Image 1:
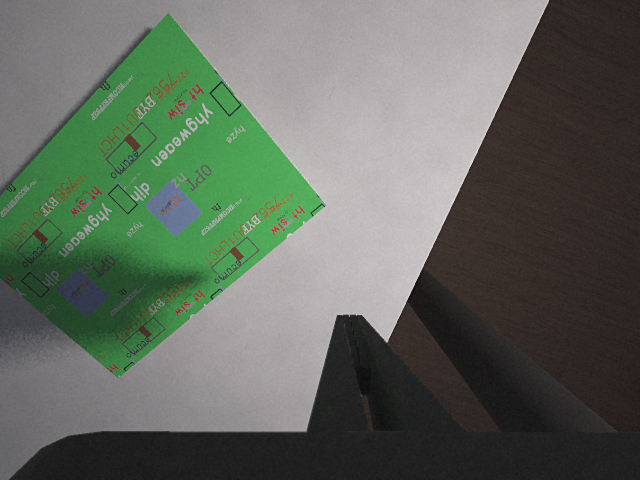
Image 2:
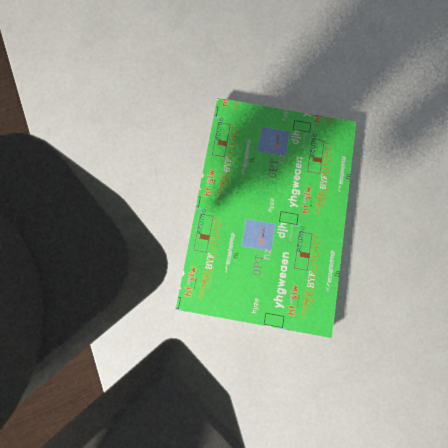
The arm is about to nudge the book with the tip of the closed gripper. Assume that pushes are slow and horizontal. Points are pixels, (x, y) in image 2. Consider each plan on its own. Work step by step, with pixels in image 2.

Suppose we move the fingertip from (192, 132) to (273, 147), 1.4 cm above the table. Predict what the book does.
Center of mass: (268, 212)
Looking along the push, its line passes 6.8 cm left of the center of mass.
Pushing on the left turns it clockwise.
Answer: It slides, and turns clockwise by about 25° (seen from above).

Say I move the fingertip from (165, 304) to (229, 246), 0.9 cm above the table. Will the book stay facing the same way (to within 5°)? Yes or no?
Center of mass: (268, 212)
Looking along the push, its line passes 0.1 cm left of the center of mass.
The fingertip meets that side 52° from head-on, so it slides along it, and the force ends up right of the center of mass.
That turns it counterclockwise.
Answer: No
